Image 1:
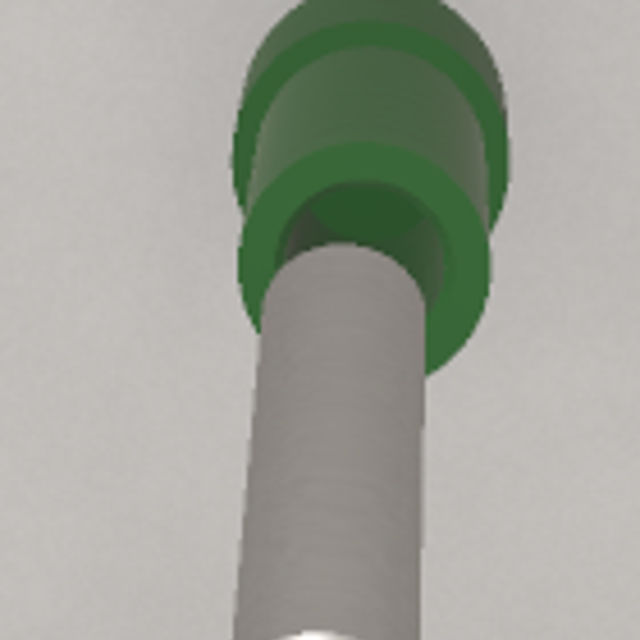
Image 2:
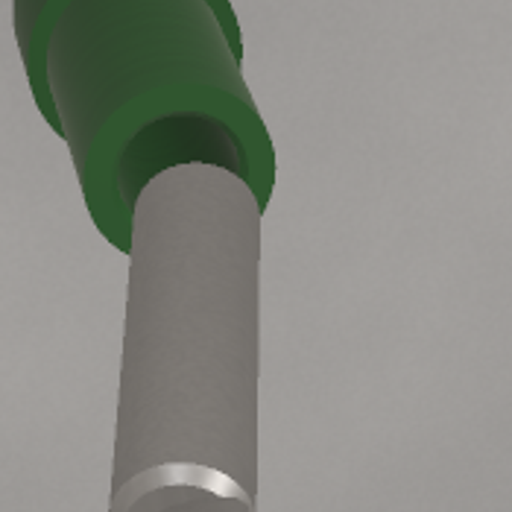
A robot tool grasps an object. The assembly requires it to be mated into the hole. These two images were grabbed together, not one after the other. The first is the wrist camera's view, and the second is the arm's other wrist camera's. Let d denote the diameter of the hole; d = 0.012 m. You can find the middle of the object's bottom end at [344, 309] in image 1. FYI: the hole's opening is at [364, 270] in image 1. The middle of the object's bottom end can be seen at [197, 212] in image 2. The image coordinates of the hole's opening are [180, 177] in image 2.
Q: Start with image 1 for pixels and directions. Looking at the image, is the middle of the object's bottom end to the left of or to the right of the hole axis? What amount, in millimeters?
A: Left, 1.3 mm
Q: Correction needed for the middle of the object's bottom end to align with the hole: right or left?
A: Right
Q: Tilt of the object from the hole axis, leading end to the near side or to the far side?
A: Near side
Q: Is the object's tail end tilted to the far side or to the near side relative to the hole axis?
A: Far side
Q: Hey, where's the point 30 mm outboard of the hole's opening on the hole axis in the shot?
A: [355, 417]
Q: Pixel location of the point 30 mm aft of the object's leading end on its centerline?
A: [330, 559]
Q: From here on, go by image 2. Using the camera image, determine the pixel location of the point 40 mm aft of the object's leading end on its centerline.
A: [184, 480]
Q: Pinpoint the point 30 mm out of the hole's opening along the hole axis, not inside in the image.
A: [239, 334]
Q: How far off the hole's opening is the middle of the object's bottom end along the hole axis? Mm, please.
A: 9.9 mm
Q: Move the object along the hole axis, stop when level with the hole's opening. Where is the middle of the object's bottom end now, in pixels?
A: [179, 164]
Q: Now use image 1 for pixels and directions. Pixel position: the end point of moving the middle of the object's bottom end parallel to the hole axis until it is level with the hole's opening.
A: [347, 265]
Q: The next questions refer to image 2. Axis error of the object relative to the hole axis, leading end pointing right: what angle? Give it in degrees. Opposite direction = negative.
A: 12.5
